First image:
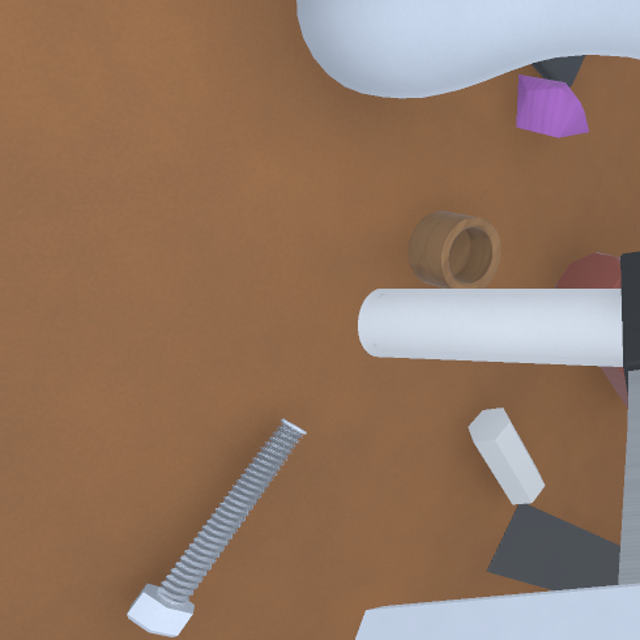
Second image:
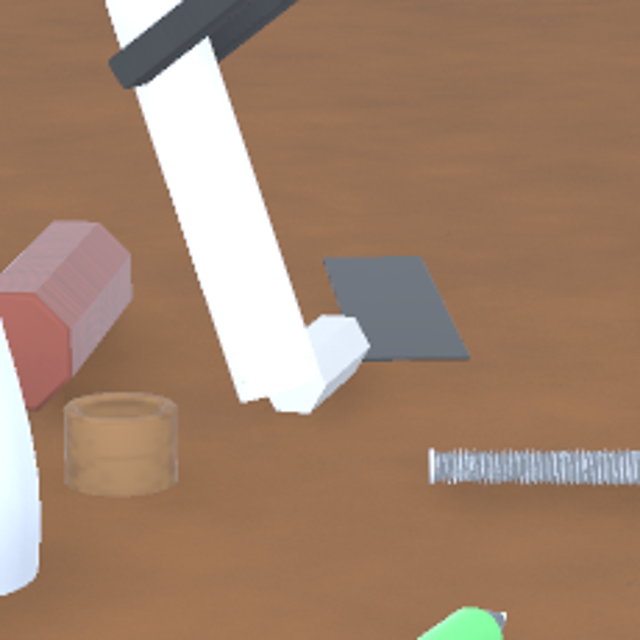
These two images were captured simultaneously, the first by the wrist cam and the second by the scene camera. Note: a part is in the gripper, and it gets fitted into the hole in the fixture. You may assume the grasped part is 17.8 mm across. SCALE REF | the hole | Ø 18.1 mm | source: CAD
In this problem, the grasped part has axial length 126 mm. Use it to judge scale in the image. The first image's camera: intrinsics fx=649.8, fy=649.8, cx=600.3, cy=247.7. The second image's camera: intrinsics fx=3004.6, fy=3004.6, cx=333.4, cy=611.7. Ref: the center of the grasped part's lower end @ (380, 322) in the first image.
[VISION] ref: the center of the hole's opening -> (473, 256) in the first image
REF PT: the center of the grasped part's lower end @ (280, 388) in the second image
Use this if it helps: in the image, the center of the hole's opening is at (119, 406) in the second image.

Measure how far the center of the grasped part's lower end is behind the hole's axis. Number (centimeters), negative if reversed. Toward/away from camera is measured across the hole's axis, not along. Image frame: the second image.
-2.32

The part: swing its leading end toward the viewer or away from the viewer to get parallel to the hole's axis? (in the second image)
away

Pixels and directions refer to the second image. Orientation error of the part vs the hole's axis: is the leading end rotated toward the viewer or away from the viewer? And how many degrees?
toward, 10°

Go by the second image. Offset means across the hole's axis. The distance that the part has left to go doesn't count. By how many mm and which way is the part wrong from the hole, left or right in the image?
34.4 mm right

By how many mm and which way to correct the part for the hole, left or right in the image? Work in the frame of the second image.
34.4 mm left
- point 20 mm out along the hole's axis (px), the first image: (518, 266)
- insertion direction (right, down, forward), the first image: [-0.79, -0.15, 0.60]
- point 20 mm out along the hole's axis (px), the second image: (118, 316)
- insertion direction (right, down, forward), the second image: [0.00, 0.95, 0.32]
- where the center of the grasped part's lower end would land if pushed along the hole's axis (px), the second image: (280, 432)
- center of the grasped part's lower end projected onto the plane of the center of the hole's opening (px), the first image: (359, 314)

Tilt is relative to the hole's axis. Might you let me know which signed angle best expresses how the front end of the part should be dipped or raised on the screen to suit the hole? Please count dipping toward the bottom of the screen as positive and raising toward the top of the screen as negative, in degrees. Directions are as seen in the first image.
-14°
